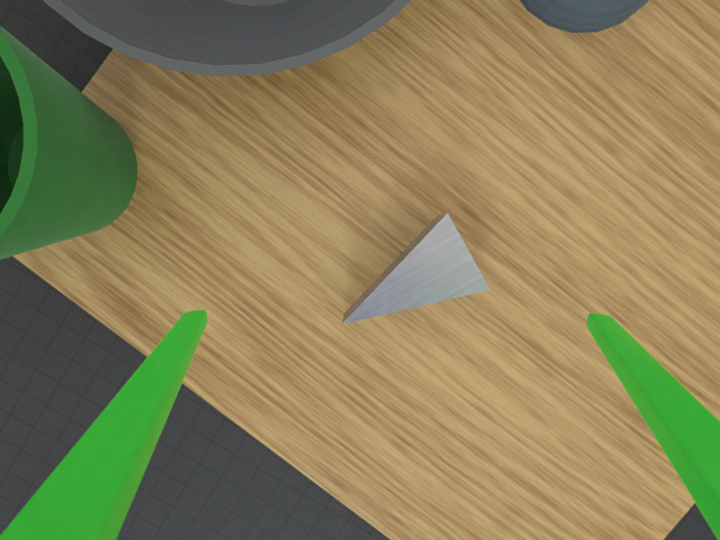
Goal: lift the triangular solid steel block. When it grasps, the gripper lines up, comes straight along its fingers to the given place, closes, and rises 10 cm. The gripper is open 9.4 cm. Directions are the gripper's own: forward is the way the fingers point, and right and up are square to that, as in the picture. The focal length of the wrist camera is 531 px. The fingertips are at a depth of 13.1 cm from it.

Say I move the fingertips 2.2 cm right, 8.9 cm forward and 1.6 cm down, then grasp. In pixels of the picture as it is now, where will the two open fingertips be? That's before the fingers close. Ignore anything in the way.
(320, 226) and (550, 228)

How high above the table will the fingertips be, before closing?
0.9 cm

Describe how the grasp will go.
It slips out of the fingers as they lift.
